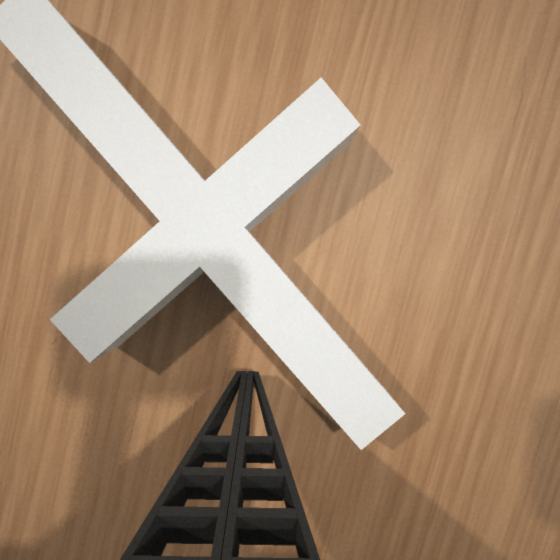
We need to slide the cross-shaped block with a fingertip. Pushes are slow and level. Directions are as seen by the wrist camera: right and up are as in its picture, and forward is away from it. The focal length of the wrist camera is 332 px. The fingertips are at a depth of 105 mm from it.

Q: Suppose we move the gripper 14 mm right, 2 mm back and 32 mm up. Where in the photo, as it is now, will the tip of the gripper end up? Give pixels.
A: (292, 275)

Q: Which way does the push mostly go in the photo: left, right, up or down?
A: up

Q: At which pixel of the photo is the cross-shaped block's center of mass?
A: (208, 227)

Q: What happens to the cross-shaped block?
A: It slides, and turns counterclockwise by about 15° (seen from above).
